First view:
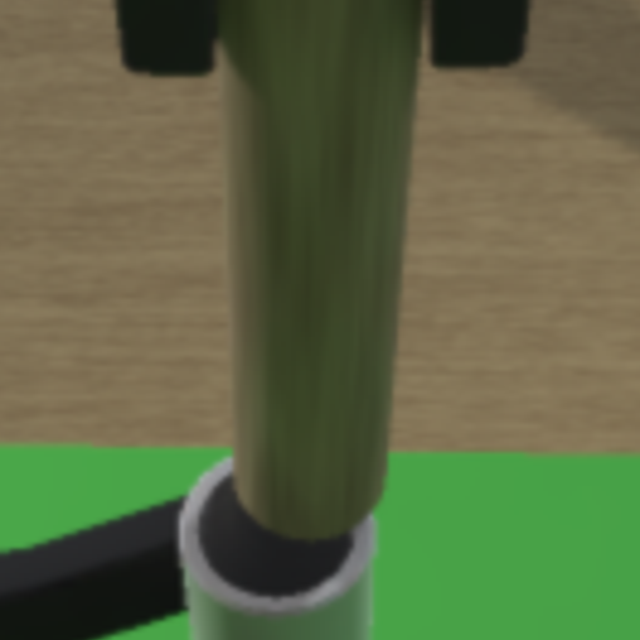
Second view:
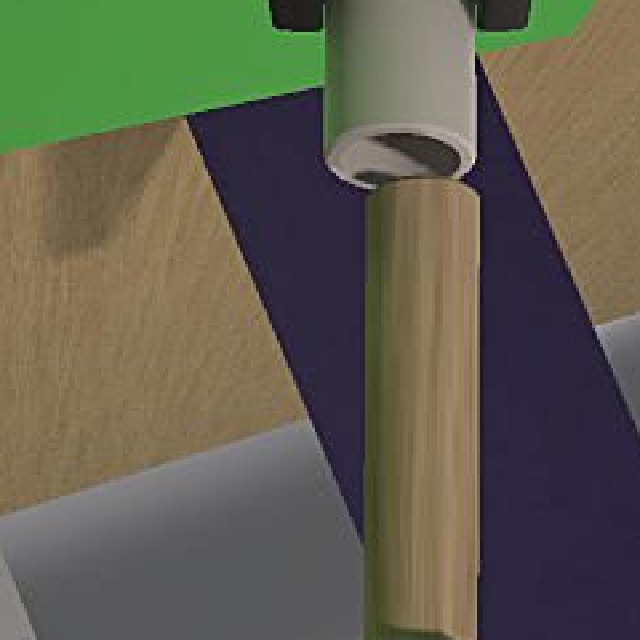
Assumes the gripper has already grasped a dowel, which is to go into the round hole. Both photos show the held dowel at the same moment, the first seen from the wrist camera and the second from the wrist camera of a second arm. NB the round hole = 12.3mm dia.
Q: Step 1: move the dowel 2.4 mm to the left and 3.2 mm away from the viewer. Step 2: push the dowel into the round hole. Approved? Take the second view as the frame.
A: No. That move goes the wrong way. Shift the dowel 2.4 mm to the left and 3.2 mm toward the viewer. Then push it straight in.
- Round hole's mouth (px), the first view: [276, 527]
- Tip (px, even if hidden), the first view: [310, 477]
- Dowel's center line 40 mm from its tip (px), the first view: [318, 82]
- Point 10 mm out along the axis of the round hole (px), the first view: [273, 451]
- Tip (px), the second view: [423, 195]
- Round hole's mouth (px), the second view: [399, 162]
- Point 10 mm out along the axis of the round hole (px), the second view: [399, 259]
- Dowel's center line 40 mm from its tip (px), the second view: [420, 582]
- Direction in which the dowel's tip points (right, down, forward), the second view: [0.01, -1.00, 0.03]
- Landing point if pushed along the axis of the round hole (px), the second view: [423, 175]
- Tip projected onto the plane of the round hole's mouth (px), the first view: [310, 493]
